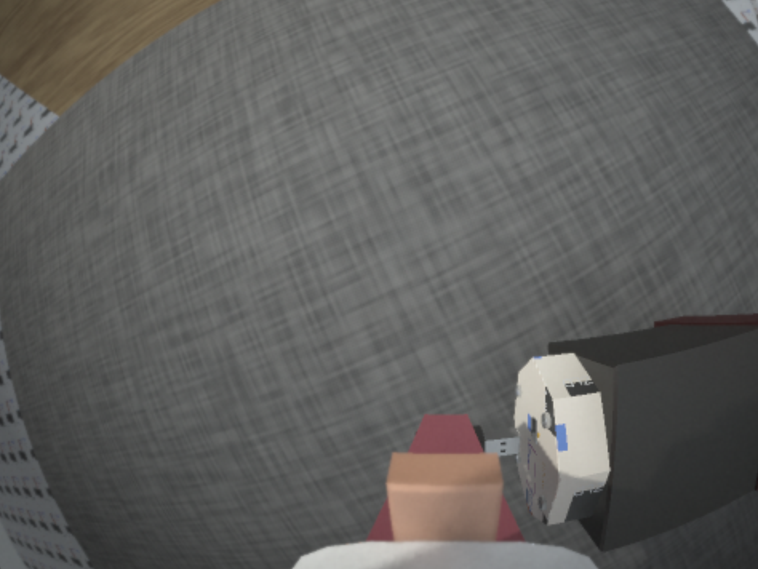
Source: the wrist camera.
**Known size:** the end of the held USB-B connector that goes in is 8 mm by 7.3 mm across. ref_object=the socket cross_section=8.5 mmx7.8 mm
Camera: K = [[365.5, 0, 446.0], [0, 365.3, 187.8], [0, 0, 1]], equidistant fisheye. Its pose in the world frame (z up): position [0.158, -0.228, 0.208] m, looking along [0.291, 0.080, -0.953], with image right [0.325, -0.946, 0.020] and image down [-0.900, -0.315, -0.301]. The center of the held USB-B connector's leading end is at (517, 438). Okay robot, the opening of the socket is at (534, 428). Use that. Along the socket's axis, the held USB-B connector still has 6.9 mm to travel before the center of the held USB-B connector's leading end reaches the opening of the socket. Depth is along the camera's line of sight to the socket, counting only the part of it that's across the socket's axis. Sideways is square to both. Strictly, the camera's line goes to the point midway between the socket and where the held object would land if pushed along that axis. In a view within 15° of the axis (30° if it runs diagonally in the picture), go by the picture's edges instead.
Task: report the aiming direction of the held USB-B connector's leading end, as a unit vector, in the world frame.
[0.36, -0.93, -0.03]

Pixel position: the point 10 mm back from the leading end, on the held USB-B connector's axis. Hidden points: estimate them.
(488, 442)

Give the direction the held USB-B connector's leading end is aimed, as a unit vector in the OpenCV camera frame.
[1.00, -0.02, 0.06]

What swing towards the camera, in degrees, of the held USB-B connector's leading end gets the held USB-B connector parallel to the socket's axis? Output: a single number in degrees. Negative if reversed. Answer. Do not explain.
1.2

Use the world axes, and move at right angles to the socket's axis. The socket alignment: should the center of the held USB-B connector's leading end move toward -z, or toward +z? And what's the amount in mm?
-z, 4.1 mm

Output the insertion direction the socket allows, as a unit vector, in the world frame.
[0.34, -0.94, 0.00]

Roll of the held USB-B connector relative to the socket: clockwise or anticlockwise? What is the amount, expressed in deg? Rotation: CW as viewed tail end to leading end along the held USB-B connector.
Can't tell exactly from this view: somewhere between 37.0° clockwise and 1.0° clockwise. A closer look or another angle would help.

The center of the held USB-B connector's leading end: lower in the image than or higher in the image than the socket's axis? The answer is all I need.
Lower

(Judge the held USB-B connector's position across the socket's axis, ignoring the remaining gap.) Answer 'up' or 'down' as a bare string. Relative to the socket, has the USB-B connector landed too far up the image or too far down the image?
down

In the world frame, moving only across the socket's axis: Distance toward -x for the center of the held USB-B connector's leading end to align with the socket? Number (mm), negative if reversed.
-1.6

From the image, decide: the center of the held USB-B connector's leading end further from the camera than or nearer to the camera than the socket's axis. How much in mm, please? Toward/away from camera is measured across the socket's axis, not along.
Hard to tell from this view: probably between 8.0 mm nearer and 3.0 mm further. I'd look again from closer, or from another side.
